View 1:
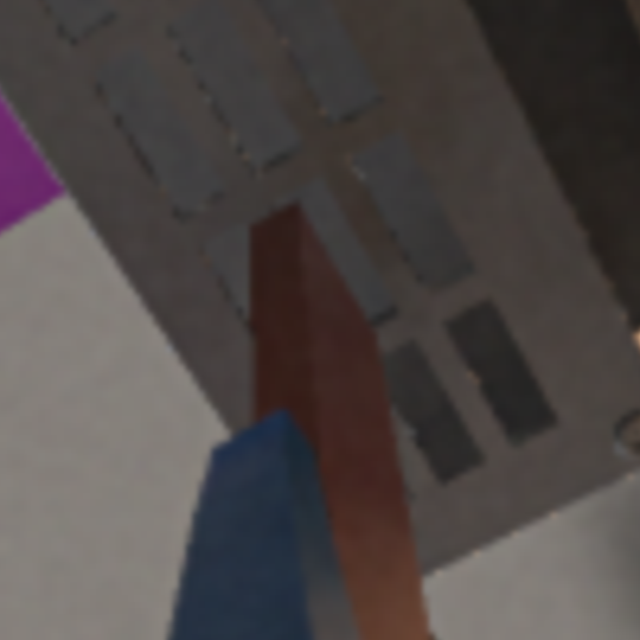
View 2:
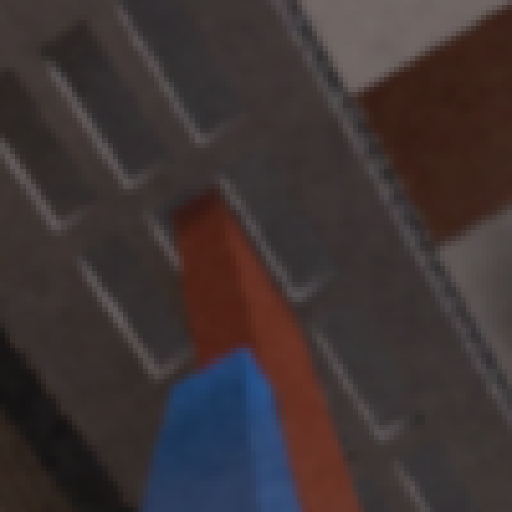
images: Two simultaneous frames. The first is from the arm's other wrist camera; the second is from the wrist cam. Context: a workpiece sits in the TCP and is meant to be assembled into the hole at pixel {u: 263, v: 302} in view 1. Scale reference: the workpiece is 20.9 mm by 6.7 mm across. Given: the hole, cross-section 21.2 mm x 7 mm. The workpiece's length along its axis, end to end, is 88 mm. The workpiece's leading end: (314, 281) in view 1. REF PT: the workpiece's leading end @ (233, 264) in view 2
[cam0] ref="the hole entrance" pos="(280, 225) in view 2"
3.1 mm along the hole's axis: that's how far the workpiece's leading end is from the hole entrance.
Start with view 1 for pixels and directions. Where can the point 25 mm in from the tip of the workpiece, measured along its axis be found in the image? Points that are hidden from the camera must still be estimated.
(323, 367)
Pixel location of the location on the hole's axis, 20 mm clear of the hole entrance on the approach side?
(270, 365)
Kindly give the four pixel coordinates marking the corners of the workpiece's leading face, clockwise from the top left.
(248, 225), (296, 198), (377, 334), (330, 359)
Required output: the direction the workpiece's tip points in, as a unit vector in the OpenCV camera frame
[0.02, -0.54, 0.84]
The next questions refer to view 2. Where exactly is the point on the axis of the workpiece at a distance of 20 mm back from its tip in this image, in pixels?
(249, 321)
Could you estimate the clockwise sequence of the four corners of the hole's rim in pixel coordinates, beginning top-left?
(216, 172), (263, 143), (342, 276), (296, 302)
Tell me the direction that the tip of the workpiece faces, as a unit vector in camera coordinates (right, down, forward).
[-0.04, -0.48, 0.88]
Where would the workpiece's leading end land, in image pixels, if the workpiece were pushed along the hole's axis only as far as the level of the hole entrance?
(232, 255)
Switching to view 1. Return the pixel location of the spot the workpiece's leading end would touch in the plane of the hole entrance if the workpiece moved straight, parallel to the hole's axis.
(312, 272)
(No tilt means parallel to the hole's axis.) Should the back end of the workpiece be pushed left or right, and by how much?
Right, 2°
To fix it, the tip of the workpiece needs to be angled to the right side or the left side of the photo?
It needs to be angled to the left side.
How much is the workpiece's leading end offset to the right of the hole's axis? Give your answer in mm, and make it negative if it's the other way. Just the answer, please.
6.8
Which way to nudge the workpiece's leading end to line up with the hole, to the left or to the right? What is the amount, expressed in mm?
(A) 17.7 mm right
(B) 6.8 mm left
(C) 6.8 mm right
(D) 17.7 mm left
B
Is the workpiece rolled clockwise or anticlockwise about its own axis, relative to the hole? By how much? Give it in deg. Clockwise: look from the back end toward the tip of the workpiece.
0°
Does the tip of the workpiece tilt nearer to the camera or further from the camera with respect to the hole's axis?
nearer
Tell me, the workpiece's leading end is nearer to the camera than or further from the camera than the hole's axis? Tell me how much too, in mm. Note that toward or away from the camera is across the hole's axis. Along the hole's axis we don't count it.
nearer, 2.9 mm
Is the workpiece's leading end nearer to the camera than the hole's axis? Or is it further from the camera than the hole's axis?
nearer
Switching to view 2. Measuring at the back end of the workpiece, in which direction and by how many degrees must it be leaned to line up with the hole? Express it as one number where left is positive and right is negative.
+2°
